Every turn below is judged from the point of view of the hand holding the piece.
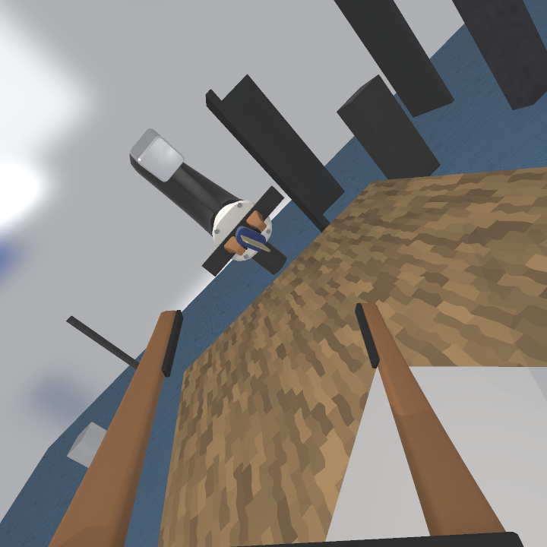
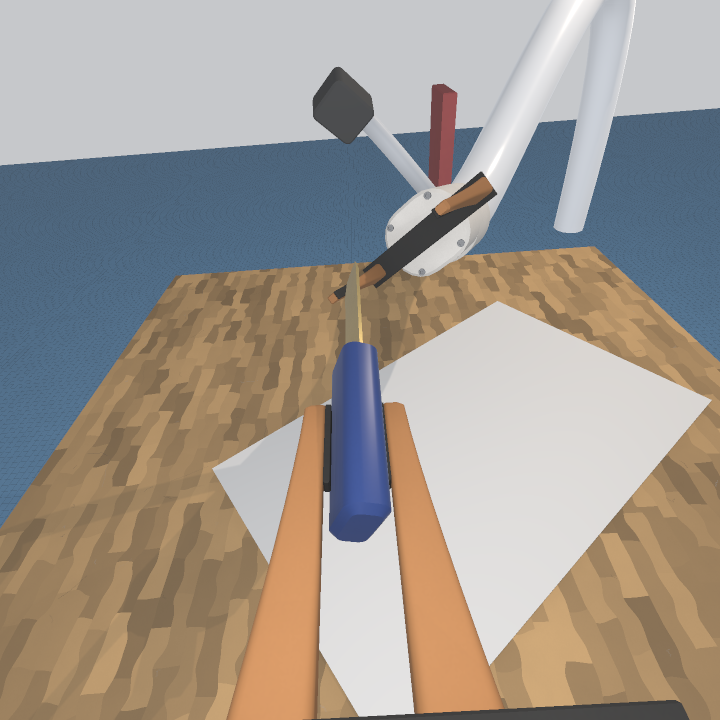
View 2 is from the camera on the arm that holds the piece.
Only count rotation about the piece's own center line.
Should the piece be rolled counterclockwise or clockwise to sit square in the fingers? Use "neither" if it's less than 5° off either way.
Counterclockwise
